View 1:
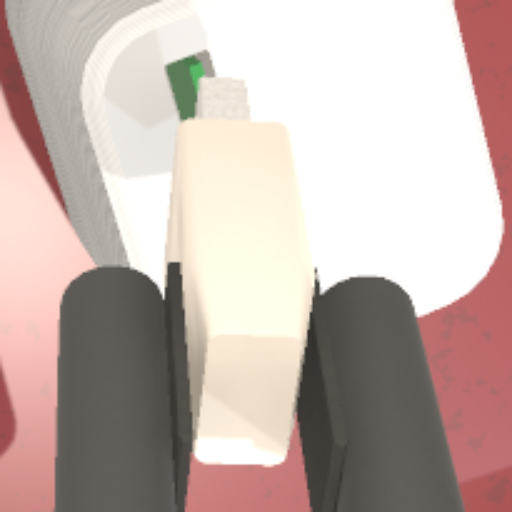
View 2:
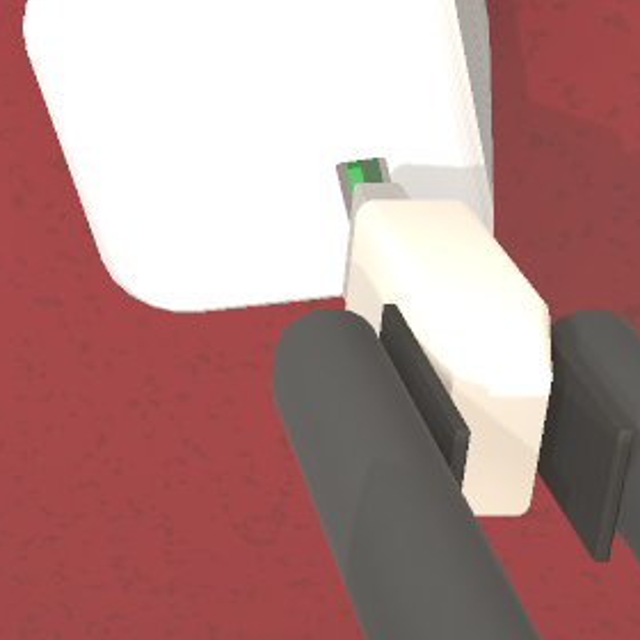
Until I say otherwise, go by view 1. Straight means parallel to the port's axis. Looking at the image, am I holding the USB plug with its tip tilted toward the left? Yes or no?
No
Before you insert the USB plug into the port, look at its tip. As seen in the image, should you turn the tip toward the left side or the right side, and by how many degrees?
The left side, 14 degrees
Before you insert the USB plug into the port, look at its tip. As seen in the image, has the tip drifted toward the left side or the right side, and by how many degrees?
The right side, 14 degrees
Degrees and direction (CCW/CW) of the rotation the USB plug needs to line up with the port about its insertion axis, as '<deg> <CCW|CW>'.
18 CCW
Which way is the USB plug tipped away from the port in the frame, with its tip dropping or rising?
rising
